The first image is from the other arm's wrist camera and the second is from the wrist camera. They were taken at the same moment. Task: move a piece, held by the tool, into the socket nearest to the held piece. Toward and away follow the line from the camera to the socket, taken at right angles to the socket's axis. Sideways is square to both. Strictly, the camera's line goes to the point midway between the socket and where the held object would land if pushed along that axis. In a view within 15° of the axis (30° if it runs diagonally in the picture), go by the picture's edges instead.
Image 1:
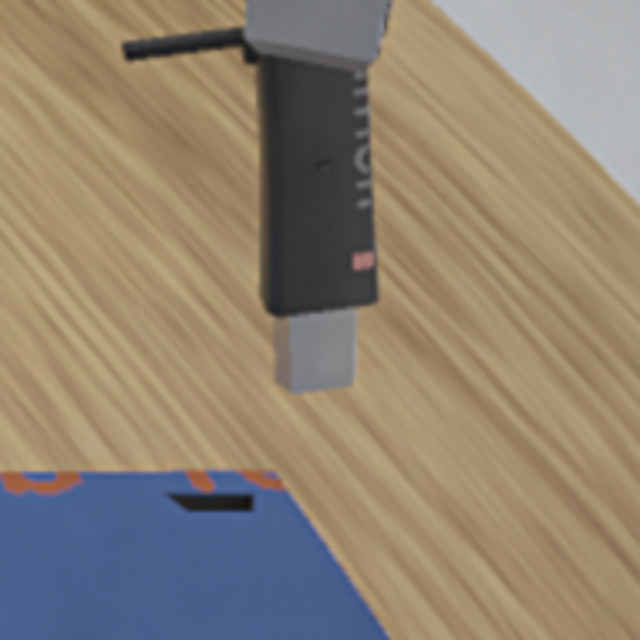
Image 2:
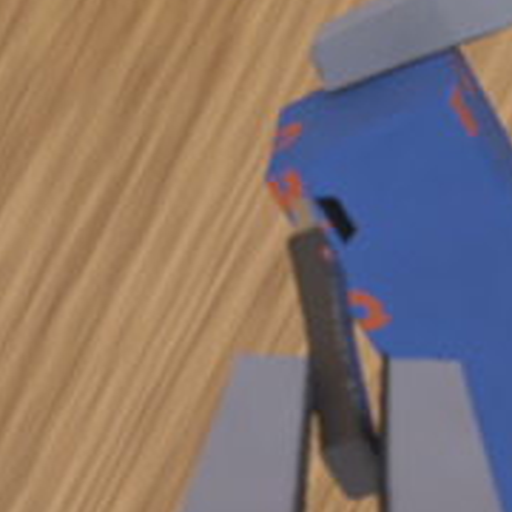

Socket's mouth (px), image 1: (215, 502)
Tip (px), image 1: (319, 384)
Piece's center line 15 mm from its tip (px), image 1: (315, 168)
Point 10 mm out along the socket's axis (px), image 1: (245, 365)
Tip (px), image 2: (308, 215)
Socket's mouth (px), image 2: (337, 217)
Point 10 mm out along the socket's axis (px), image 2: (333, 264)
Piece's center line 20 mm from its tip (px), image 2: (335, 363)
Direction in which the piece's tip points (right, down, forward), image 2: [-0.12, -0.62, 0.77]
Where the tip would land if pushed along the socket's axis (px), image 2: (314, 176)
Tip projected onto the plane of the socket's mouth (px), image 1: (289, 503)
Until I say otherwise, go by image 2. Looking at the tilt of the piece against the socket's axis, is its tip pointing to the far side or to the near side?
Near side
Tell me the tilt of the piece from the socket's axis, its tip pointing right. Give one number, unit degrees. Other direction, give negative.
-11
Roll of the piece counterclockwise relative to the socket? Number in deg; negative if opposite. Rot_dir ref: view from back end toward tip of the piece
-8
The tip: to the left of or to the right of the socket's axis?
Left
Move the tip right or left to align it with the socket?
Right
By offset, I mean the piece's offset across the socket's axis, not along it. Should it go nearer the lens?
No
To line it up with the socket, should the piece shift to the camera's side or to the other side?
the other side
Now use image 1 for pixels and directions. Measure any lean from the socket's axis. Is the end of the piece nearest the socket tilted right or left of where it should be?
right
